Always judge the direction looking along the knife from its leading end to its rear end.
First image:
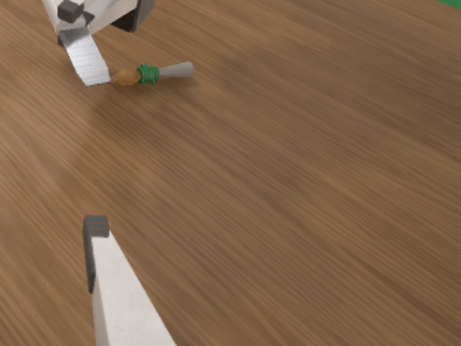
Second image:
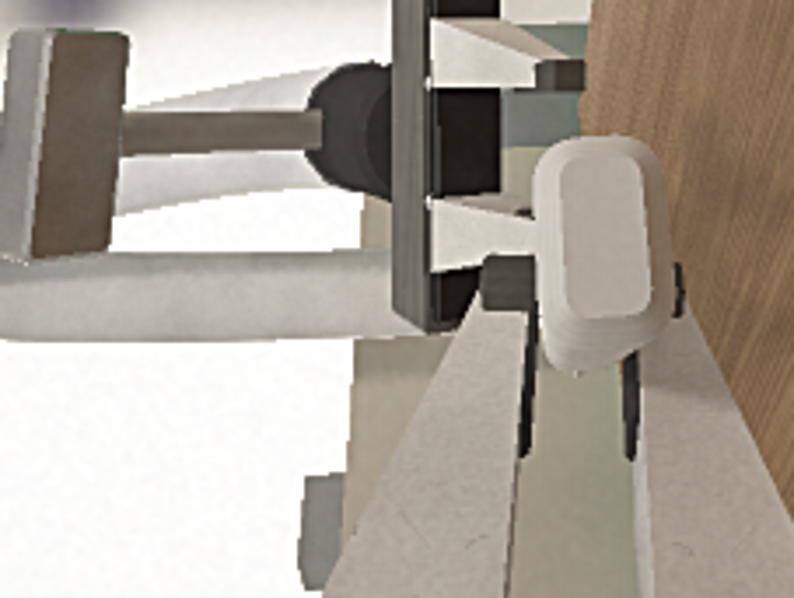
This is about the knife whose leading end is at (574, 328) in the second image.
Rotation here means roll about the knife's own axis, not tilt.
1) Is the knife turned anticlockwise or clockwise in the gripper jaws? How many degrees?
6.0° clockwise
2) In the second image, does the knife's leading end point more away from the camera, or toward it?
Away
